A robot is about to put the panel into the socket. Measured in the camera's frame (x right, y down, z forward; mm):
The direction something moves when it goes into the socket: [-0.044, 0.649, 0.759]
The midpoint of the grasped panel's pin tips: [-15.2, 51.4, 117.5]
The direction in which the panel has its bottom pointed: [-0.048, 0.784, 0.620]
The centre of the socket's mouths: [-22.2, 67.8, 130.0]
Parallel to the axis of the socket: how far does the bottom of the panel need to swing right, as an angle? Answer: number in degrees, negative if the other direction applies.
0

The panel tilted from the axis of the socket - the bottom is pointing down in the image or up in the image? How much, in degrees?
down, 11°

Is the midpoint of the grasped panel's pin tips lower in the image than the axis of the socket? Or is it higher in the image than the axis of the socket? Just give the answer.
higher

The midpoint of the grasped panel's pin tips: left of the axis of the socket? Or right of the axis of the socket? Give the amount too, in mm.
right, 6.2 mm
